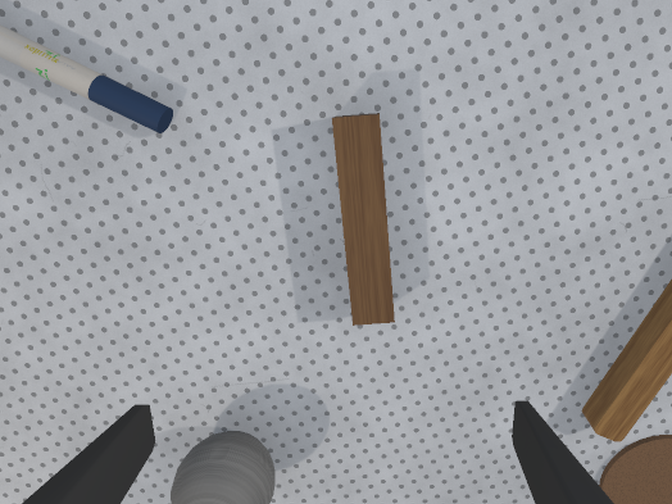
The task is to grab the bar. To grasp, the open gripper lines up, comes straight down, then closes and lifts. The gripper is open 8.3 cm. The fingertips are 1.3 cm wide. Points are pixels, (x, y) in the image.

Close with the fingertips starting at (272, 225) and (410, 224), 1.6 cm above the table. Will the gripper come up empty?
No
